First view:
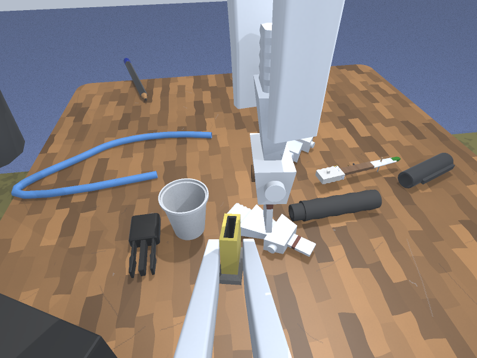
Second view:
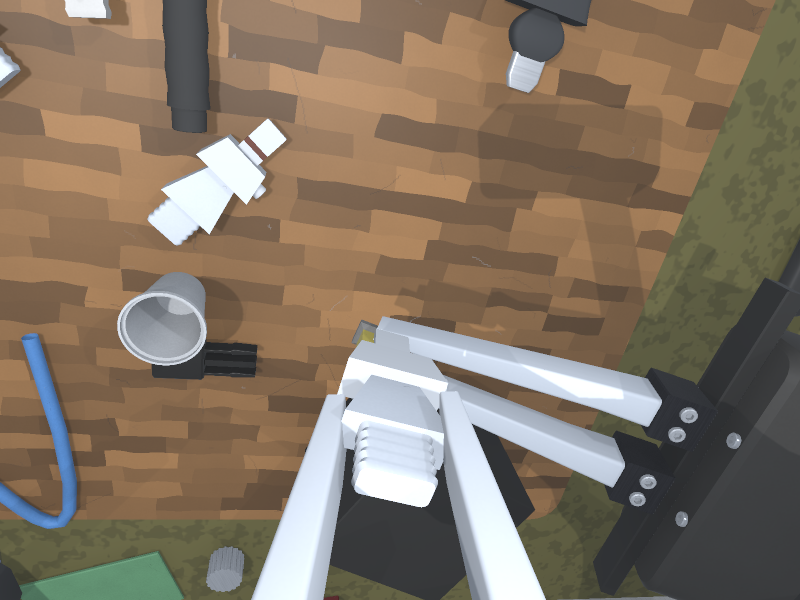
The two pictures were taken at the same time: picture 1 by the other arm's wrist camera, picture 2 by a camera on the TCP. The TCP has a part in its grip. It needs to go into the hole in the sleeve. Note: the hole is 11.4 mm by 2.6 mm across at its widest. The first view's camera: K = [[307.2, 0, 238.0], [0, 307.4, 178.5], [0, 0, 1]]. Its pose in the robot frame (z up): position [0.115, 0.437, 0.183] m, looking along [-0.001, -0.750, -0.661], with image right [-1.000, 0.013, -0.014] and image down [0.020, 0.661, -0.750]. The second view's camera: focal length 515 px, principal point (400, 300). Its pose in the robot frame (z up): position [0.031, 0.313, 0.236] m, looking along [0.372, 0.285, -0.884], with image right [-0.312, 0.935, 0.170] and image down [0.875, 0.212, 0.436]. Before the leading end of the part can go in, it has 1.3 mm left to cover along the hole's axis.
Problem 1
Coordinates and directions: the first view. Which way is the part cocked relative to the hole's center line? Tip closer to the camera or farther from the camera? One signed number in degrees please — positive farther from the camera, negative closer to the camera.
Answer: 0
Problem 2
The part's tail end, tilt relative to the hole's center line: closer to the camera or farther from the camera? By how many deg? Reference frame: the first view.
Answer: 0°
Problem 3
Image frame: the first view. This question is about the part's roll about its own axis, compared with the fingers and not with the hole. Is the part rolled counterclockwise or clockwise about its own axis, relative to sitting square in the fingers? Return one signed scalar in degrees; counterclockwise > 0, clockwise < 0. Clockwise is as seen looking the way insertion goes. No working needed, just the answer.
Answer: -18
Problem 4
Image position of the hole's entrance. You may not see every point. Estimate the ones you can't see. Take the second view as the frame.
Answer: (378, 369)
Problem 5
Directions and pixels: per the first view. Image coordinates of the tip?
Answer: (267, 223)
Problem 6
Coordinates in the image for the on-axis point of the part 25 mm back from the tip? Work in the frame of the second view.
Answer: (392, 377)
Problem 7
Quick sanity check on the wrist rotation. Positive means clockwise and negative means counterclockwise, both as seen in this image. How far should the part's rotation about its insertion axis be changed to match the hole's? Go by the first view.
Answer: 6°
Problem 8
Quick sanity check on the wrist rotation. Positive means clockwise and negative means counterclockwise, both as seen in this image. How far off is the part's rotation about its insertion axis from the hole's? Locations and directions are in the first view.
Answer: -6°
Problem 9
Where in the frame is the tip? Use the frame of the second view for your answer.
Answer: (391, 335)
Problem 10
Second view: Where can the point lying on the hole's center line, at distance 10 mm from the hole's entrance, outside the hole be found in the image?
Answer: (378, 385)
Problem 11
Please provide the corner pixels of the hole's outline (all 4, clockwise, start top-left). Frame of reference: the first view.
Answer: (228, 216), (235, 217), (232, 237), (225, 236)
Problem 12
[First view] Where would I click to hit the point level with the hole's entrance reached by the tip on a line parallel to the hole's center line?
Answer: (267, 225)
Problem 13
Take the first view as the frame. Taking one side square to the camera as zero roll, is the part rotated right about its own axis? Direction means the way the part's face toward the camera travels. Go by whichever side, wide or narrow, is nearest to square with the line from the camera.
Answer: yes
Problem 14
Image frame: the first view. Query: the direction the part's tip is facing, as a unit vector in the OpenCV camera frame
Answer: [0.02, 0.84, 0.54]
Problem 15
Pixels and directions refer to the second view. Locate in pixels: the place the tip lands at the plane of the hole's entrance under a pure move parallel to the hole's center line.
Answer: (391, 333)
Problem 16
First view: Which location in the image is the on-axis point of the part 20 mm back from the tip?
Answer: (269, 178)
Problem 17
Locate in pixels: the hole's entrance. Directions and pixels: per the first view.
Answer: (230, 226)
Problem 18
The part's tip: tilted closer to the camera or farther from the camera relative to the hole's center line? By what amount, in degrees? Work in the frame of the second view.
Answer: 0°
